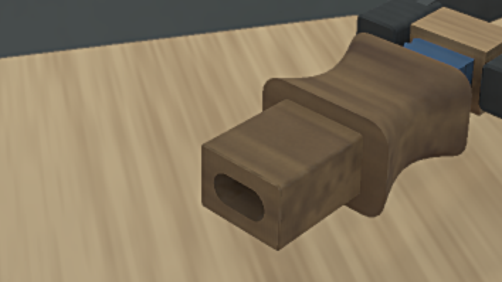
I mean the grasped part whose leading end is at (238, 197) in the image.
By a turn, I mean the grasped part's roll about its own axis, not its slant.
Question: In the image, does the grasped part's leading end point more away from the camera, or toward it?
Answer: toward

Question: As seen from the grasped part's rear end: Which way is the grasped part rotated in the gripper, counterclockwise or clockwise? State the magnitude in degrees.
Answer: 0°
